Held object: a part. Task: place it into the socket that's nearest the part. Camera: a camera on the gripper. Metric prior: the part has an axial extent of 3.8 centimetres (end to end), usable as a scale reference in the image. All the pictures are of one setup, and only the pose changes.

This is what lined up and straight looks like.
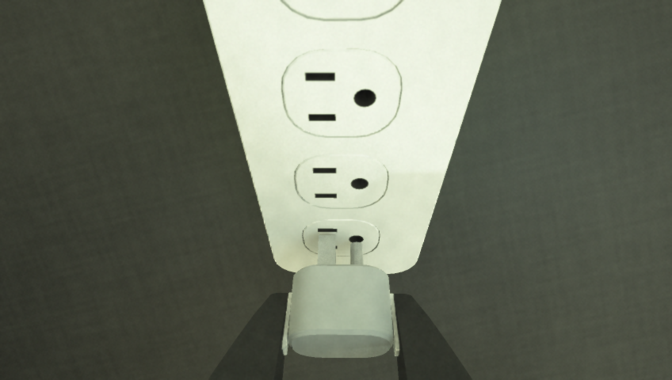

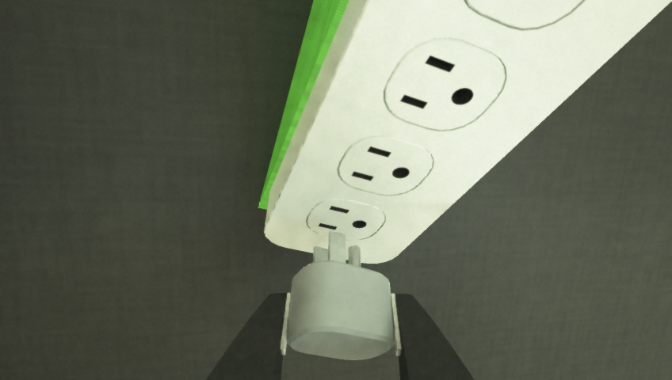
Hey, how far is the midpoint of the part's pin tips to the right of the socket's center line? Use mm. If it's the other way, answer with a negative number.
-1.7
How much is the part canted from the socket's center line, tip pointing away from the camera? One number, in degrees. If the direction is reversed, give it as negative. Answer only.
+0.6
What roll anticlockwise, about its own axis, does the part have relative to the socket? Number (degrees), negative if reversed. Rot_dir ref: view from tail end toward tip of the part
-7.2

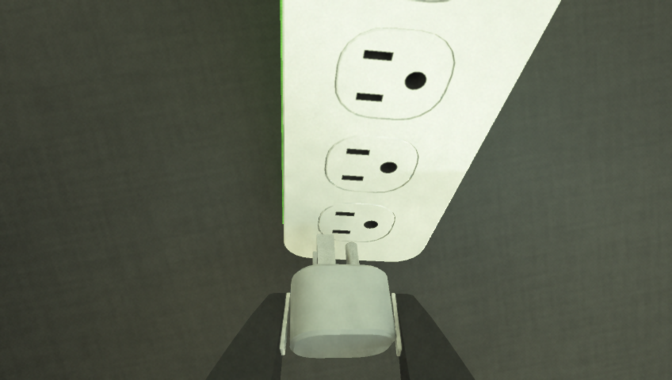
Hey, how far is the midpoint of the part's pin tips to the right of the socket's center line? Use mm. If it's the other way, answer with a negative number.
-8.0
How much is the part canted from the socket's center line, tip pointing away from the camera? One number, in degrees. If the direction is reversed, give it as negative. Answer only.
-0.3
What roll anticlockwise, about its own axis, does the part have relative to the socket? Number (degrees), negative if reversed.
-3.3

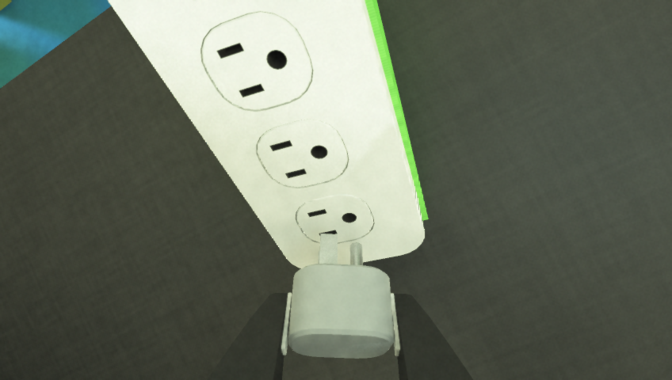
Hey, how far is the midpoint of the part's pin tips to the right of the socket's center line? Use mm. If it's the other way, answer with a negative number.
+2.4
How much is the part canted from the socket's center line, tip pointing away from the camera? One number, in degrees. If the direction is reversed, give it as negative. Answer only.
-8.2
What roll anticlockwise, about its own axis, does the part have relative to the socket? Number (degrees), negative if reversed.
-24.1

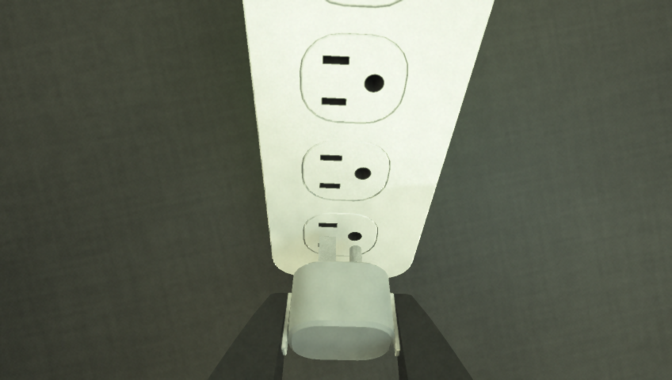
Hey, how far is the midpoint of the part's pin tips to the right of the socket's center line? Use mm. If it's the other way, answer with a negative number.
0.0
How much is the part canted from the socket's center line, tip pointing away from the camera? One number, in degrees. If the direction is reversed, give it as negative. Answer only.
+0.1
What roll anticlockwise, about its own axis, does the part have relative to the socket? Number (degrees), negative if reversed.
0.0

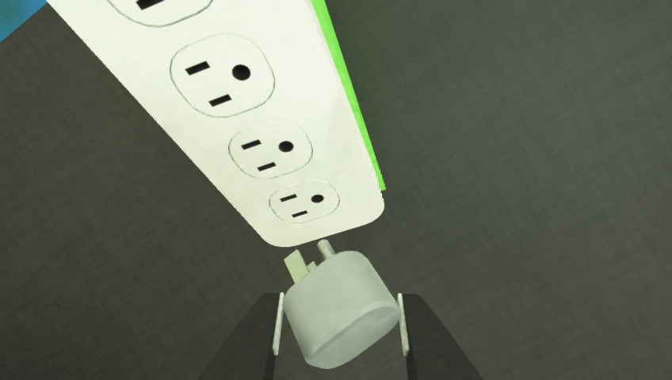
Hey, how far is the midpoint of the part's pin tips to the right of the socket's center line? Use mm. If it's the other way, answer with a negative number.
-0.2
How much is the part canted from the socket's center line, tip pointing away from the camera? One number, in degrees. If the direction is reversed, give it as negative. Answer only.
+4.8
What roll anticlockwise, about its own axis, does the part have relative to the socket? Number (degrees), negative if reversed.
+9.7

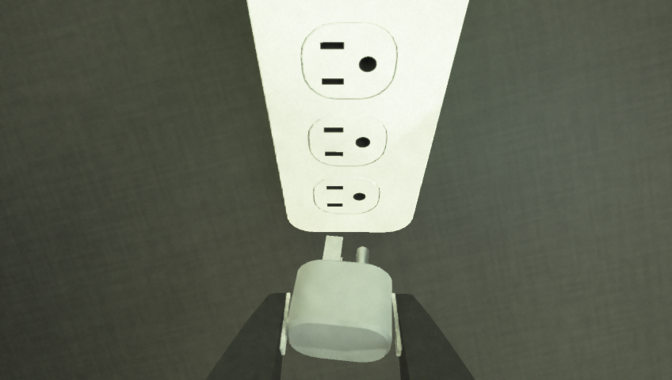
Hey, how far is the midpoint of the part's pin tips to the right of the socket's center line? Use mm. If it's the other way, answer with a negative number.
+0.5
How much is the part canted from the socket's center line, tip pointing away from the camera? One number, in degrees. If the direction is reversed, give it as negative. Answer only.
+8.0
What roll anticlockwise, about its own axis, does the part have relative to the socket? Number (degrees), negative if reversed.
0.0

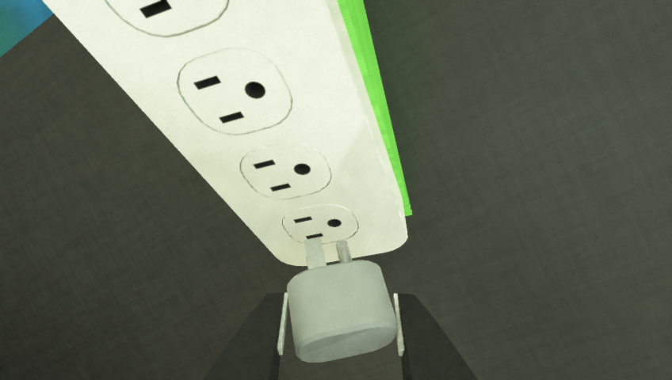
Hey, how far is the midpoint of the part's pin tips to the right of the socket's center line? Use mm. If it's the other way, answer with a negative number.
+2.3
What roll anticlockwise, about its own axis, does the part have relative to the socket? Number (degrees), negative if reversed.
-18.0
